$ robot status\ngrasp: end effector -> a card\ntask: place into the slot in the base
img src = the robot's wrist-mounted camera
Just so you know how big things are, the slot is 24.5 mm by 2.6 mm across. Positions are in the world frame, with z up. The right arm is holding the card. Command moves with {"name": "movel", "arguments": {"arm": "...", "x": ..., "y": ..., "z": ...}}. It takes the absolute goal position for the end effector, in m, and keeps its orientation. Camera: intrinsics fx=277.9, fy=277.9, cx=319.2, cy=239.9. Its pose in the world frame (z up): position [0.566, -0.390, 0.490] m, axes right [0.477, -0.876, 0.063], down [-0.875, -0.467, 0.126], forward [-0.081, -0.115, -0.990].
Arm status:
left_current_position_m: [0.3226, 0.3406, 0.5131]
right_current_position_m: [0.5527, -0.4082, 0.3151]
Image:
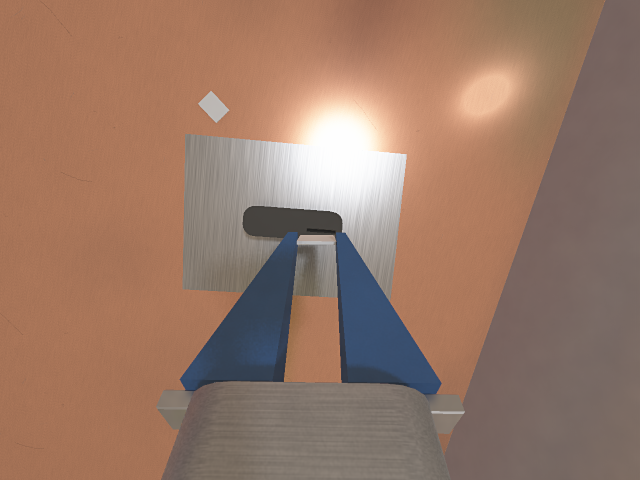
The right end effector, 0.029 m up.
{"name": "movel", "arguments": {"arm": "right", "x": 0.5527, "y": -0.4082, "z": 0.3441}}

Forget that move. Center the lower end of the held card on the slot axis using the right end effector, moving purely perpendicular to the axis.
{"name": "movel", "arguments": {"arm": "right", "x": 0.5556, "y": -0.4127, "z": 0.3151}}
